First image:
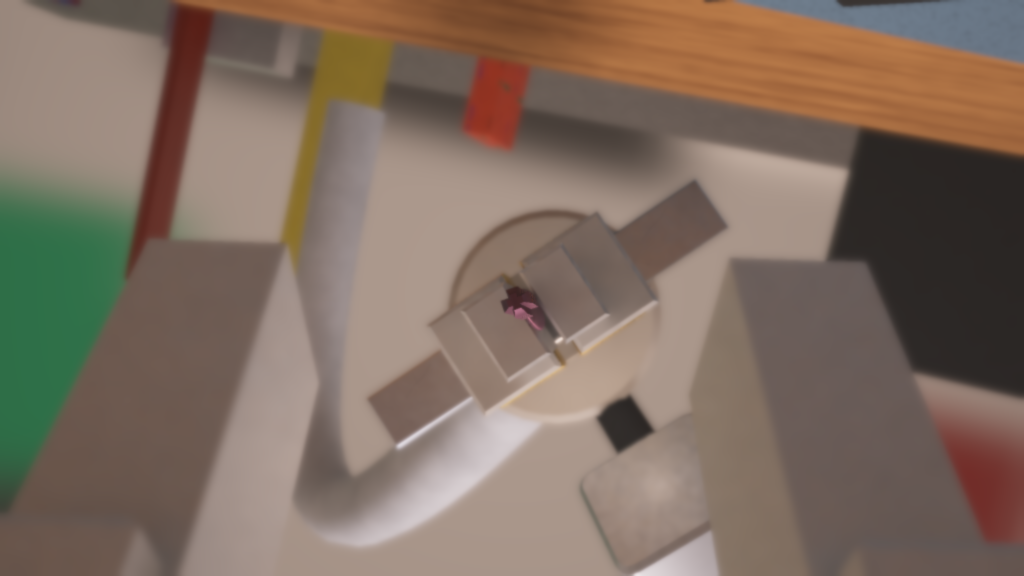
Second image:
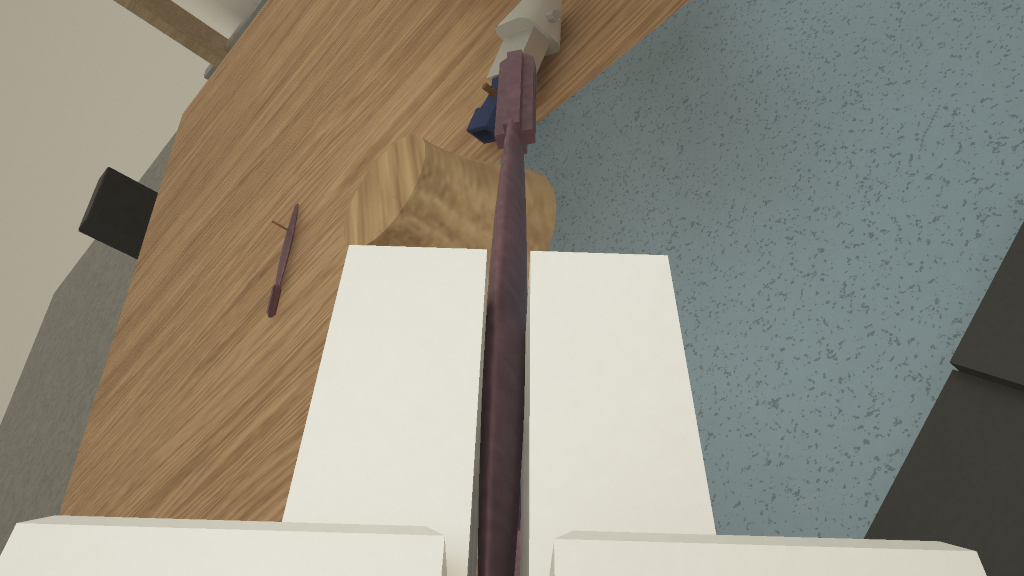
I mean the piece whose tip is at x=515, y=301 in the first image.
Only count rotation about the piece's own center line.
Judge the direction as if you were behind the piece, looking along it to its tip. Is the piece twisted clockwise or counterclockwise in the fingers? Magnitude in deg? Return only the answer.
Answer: counterclockwise, 14°
